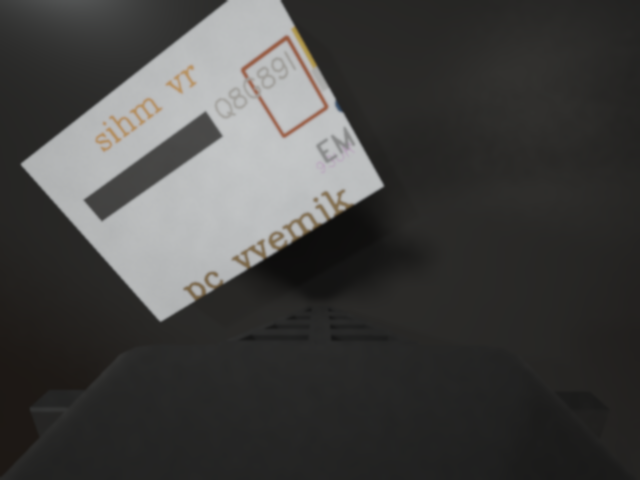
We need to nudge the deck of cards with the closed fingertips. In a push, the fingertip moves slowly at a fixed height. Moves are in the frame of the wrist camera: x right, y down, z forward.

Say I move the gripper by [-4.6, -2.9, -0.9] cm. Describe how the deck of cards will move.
It slides, and turns clockwise by about 30° (seen from above).

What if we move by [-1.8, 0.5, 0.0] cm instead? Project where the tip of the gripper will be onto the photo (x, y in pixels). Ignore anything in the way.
[271, 326]
